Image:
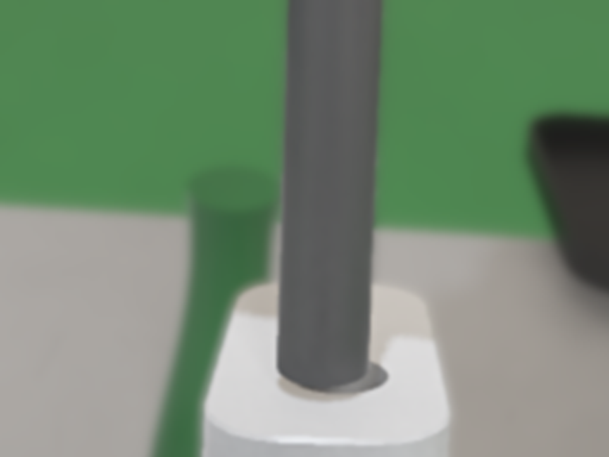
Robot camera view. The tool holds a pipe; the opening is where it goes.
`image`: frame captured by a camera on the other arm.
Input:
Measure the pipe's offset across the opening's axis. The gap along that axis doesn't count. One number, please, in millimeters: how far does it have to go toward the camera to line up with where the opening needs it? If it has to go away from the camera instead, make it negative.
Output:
-2 mm

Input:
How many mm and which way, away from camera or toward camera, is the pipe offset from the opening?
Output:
2 mm toward the camera.

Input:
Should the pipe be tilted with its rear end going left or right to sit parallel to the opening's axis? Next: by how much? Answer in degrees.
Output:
0 degrees

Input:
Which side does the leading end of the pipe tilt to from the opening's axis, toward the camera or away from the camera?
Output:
away

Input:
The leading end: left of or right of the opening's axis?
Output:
left

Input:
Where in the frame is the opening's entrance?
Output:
(337, 374)

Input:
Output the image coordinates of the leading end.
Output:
(322, 365)

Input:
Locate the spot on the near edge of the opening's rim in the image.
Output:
(337, 394)

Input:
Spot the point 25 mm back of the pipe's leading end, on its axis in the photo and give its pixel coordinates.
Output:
(335, 2)

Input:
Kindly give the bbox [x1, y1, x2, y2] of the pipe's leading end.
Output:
[275, 345, 369, 387]

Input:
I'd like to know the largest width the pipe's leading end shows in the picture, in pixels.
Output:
93 px

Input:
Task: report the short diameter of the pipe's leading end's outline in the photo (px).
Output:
42 px

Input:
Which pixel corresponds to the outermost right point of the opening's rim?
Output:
(388, 375)

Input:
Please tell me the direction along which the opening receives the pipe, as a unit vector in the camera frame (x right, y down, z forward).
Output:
[-0.04, 1.00, 0.04]

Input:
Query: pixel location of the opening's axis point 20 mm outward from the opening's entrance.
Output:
(349, 90)

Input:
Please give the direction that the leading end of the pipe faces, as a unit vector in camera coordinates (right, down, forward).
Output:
[-0.04, 0.99, 0.13]

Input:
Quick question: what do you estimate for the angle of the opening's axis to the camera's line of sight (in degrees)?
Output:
69 degrees

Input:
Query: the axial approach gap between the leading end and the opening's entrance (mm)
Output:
1 mm

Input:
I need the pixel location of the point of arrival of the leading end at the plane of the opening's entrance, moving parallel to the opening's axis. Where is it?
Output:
(321, 386)
